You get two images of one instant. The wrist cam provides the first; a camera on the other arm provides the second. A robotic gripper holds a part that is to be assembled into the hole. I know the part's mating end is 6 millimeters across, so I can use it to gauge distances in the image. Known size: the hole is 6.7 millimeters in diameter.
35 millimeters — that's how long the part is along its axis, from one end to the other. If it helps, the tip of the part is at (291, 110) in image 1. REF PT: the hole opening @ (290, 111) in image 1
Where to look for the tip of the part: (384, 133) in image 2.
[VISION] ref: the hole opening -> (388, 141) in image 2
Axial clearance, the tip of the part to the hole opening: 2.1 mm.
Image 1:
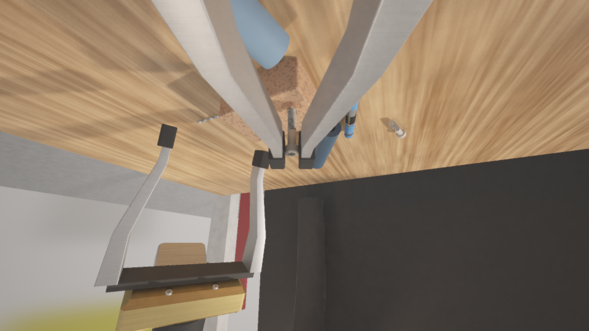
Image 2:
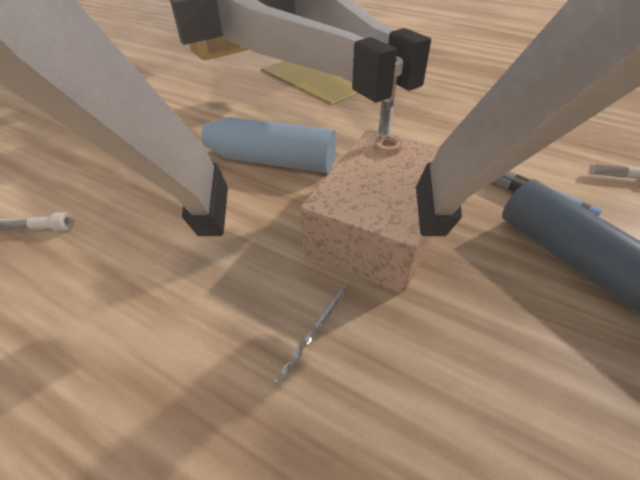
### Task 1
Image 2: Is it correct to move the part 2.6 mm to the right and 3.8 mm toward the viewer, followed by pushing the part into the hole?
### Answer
Yes. It's already straight, so go ahead.
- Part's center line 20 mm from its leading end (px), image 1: (291, 134)
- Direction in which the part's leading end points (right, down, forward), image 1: [0.00, -0.94, 0.35]
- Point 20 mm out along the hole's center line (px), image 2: (393, 102)
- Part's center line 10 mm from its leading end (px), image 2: (386, 114)
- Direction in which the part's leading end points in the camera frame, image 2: [0.01, 0.70, 0.71]
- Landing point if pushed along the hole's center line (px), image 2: (383, 137)
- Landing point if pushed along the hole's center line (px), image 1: (291, 107)
